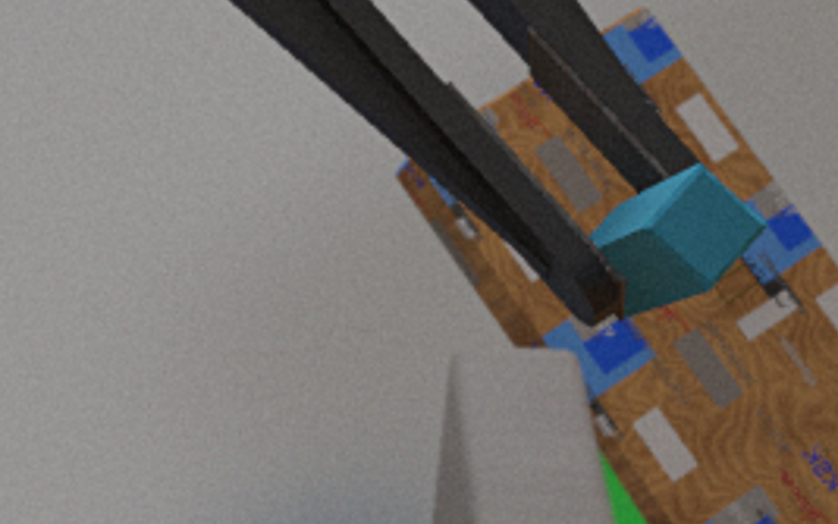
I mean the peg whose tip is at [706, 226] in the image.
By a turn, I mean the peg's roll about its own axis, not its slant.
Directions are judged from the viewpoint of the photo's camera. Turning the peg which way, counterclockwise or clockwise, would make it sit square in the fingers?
Clockwise
